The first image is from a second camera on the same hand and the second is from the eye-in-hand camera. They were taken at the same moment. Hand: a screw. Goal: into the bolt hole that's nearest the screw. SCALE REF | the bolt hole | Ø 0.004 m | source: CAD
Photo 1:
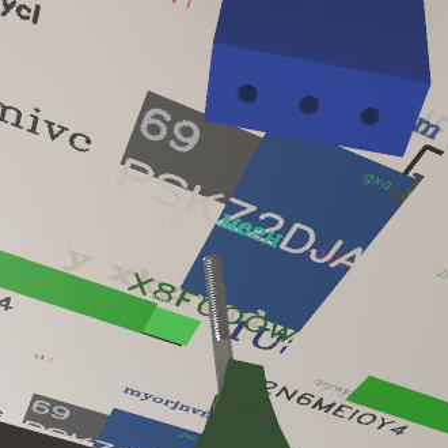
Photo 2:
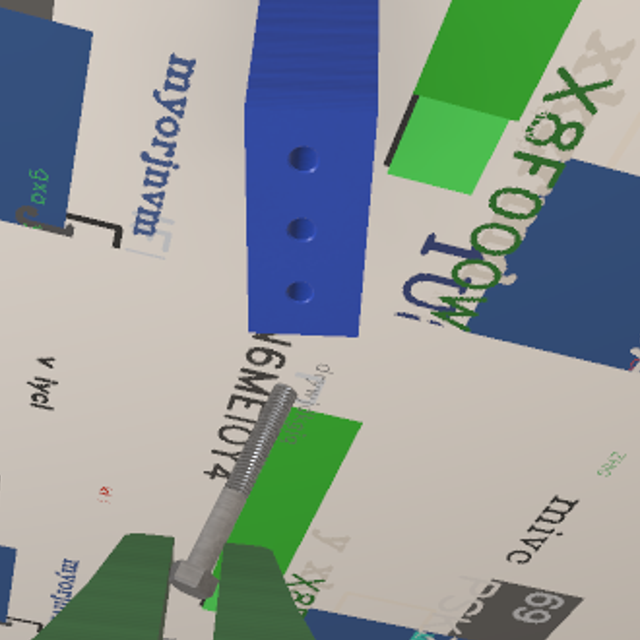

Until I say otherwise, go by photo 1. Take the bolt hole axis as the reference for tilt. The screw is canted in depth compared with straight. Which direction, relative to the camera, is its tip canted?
Toward the camera

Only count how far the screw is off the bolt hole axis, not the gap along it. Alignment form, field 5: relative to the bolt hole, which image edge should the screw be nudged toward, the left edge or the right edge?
Right edge

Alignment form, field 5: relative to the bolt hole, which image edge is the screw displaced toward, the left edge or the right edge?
Left edge

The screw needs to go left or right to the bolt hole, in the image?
Right

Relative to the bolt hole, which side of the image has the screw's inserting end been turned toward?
Left
